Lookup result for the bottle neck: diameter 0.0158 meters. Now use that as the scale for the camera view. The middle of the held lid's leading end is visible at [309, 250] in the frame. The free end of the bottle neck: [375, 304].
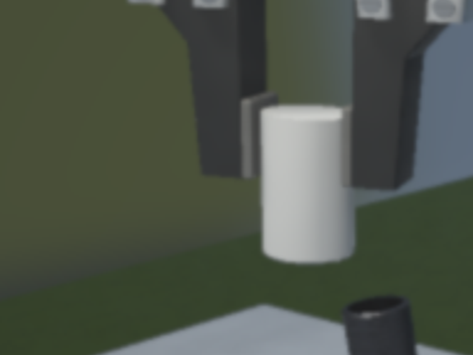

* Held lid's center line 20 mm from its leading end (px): [308, 164]
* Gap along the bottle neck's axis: 13.1 mm
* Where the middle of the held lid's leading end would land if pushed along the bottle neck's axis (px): [318, 305]
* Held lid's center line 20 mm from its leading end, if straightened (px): [294, 164]
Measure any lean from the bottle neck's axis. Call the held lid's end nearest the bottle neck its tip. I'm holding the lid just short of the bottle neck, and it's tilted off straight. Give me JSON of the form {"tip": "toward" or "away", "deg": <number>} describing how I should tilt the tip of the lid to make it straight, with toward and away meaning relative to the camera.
{"tip": "toward", "deg": 3}
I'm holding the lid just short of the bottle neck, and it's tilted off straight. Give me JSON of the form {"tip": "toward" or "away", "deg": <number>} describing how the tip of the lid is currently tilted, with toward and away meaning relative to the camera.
{"tip": "away", "deg": 3}
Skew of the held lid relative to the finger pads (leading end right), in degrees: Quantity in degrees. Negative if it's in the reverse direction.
0
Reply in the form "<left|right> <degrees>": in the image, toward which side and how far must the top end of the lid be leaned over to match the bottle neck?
left 9
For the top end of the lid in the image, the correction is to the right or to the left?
left
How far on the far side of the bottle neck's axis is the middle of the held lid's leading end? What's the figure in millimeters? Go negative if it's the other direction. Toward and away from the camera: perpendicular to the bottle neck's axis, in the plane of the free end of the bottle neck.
7.4
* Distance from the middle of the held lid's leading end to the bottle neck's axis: 14.8 mm
